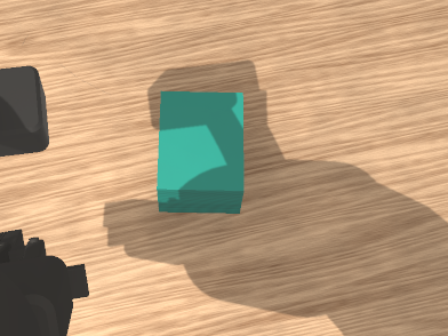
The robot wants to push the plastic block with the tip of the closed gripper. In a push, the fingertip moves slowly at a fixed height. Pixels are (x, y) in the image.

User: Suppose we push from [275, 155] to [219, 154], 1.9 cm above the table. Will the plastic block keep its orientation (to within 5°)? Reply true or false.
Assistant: true
